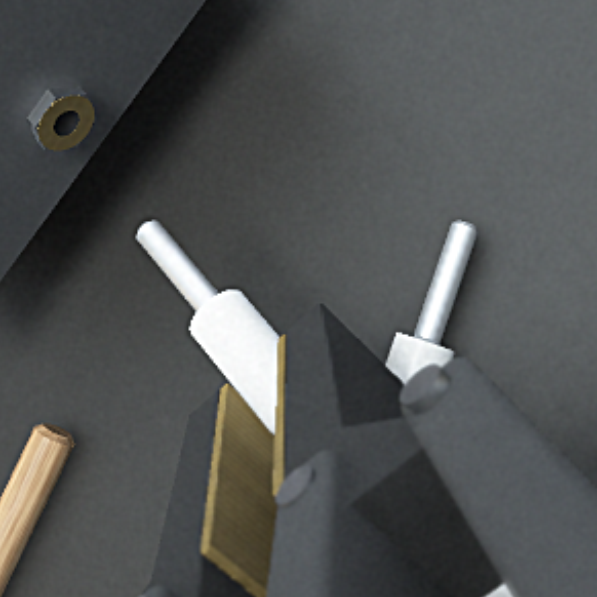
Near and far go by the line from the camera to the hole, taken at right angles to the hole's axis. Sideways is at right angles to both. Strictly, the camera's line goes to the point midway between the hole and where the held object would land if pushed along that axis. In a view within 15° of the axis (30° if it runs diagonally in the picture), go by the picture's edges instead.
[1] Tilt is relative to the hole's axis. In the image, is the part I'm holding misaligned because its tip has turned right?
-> Yes
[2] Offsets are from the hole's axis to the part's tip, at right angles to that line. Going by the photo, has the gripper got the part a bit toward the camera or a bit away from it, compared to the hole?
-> A bit away from the camera, 1.7 mm.
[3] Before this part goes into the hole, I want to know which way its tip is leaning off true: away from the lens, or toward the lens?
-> Toward the lens
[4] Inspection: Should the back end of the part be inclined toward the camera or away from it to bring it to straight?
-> The back end should be inclined 3° toward the camera.
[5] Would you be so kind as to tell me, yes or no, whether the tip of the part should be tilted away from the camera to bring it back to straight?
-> Yes
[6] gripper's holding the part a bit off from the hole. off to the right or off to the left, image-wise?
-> to the left
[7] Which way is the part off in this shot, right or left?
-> It's off to the left.
